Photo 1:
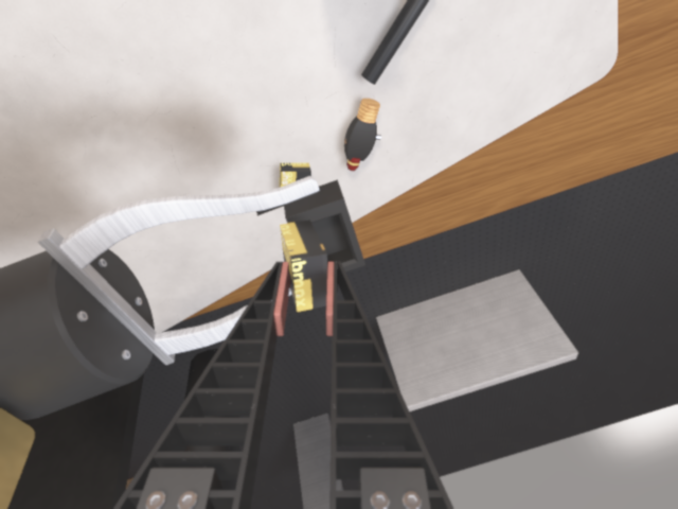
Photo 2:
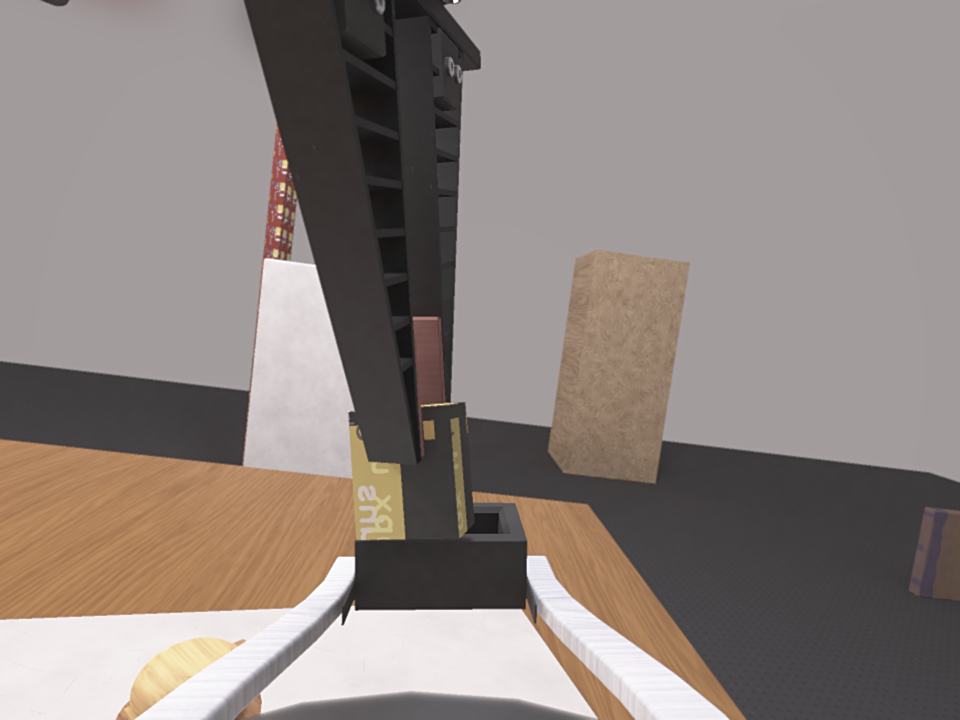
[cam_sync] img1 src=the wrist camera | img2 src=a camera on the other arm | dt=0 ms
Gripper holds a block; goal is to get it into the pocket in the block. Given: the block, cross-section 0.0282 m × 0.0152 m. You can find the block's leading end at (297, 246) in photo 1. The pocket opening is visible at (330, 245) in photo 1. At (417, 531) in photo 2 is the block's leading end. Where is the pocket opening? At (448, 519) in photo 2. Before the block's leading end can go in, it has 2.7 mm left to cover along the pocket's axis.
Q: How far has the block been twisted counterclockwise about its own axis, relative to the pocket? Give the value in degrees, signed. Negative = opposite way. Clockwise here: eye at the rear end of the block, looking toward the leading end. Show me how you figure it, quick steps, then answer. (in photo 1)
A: Across its leading end, its midline runs from (282, 249) to (311, 244)
Matched to the pocket, that would run from (283, 252) to (310, 240)
So it's rolled about 16° clockwise
Answer: -16
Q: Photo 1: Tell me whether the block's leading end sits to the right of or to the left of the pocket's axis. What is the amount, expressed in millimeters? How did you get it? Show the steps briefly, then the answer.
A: Leading end at (297, 246), pocket at (330, 245)
Gap along the axis ≈ 2.7 mm
Pushed straight in, it lands at (296, 243)
Its miss has a component of 32.4 px left
Scale that way ≈ 1.91 px/mm
Offset = 32.4 / 1.91 = 17.0 mm
Answer: Left, 17.0 mm
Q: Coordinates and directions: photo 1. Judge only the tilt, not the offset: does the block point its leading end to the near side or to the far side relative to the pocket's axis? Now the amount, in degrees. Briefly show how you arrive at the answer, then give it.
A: If it were straight, the block would be seen about 38° from end-on
It's seen about 32° from end-on
Its rear end leans 38 - 32 = 6° to the near side, so its leading end points to the far side
Answer: Far side, 6°
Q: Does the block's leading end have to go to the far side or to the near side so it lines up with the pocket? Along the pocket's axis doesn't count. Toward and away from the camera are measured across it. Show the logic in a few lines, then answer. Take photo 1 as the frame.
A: Photo 1: leading end at (297, 246), pocket at (330, 245)
Photo 2: leading end at (417, 531), pocket at (448, 519)
Let g be the gap along the axis, d the offset away from photo 1's camera, and s the offset to the right in photo 1
s ≈ -16.9 mm
In photo 1 it looks -3.4 mm out along the axis: 0.62 g + 0.78 d + 0.05 s = -3.4
In photo 2 it looks -3.1 mm out along the axis: 0.93 g - 0.06 d + 0.35 s = -3.1
Solving: g = 2.7 mm, d = -5.4 mm
Answer: Far side
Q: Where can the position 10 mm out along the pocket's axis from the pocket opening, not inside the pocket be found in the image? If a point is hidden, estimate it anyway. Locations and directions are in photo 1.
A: (333, 257)
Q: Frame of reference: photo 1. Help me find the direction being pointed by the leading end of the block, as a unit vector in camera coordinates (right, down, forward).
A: [-0.28, -0.51, 0.82]
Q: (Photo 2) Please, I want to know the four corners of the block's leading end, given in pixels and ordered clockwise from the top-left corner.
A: (356, 540), (380, 525), (474, 523), (459, 538)
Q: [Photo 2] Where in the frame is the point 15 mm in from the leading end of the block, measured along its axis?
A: (413, 475)
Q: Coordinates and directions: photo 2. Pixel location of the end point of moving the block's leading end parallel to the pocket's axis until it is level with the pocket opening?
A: (417, 541)
